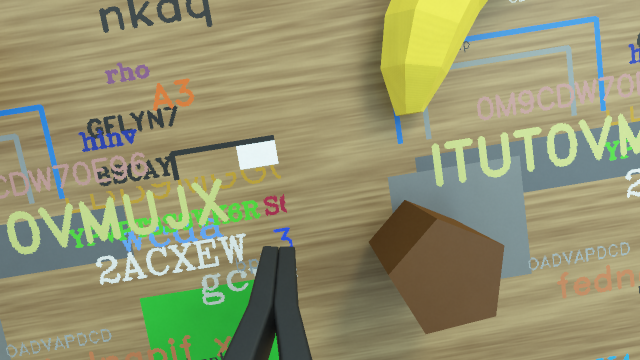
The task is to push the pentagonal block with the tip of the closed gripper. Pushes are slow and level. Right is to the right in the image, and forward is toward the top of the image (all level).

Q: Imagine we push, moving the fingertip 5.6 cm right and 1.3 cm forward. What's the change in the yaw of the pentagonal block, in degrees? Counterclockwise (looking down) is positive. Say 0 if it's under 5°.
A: -29

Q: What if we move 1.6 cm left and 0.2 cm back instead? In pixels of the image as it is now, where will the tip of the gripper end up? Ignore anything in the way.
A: (236, 270)

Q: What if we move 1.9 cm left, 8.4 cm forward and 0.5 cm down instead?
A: (224, 29)

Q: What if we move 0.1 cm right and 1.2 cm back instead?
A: (283, 295)

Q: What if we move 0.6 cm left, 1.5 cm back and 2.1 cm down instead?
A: (269, 283)

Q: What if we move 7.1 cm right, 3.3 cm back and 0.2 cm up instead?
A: (472, 350)
